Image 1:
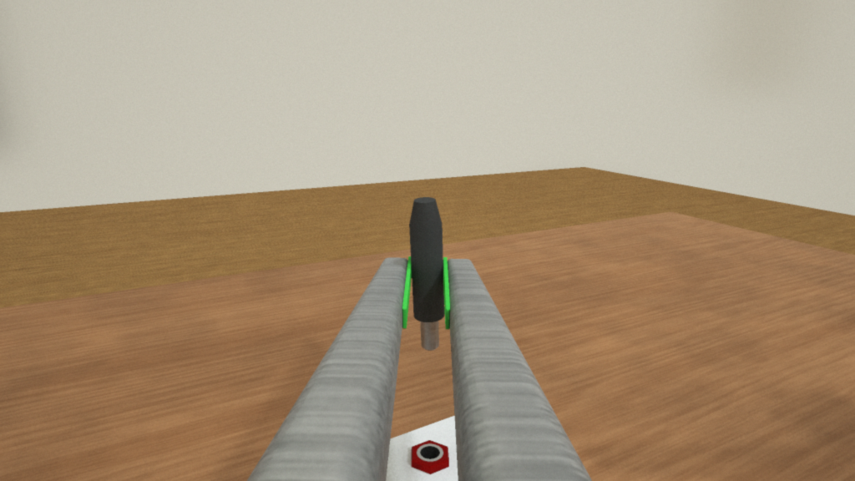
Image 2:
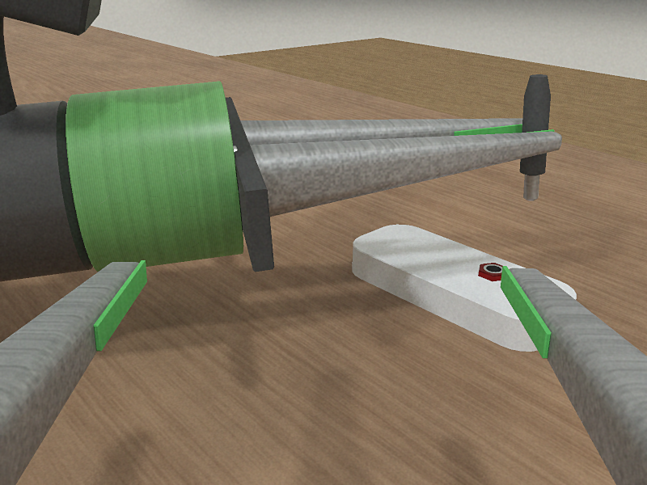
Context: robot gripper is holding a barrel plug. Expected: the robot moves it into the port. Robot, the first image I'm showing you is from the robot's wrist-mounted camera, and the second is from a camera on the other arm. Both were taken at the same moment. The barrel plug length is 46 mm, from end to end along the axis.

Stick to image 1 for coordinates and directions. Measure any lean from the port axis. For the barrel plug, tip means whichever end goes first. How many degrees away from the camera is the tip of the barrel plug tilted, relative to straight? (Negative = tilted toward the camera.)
4°

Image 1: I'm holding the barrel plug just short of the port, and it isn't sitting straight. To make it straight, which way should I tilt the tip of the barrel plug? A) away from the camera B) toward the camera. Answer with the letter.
B

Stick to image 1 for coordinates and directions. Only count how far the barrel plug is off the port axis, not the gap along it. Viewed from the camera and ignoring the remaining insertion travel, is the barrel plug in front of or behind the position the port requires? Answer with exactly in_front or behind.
behind

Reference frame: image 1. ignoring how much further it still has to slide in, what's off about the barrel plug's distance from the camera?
it's too far

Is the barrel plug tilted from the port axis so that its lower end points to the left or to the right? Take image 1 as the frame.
Right

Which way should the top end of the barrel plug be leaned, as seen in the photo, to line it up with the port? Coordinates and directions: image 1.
Right

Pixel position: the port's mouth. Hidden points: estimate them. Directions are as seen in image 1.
[430, 452]

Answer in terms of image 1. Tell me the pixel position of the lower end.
[430, 347]

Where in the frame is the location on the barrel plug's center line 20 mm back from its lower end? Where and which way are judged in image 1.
[428, 287]

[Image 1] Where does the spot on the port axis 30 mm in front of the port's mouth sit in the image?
[431, 362]

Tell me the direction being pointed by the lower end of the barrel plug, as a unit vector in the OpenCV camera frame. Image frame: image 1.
[0.03, 0.94, 0.34]

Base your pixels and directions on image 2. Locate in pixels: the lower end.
[530, 199]

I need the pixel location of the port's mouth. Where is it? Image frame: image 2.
[493, 268]

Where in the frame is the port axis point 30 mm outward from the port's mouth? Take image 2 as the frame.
[503, 197]

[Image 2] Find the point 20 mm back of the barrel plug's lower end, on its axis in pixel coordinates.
[533, 148]

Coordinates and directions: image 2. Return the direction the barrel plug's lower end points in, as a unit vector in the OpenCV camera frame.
[0.06, 0.92, 0.39]

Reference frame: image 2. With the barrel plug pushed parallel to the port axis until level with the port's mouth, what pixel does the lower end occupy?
[520, 266]

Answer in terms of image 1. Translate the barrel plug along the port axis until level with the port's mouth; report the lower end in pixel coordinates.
[429, 428]

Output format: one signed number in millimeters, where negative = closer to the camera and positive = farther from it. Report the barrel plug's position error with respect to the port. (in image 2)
6

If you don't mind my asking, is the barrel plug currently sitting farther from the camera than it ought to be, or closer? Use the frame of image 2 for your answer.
farther

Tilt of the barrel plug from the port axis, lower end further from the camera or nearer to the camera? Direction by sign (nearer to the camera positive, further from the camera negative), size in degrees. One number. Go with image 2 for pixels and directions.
0

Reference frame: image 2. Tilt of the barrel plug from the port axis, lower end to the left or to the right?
Right

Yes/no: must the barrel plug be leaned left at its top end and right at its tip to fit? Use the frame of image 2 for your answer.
no
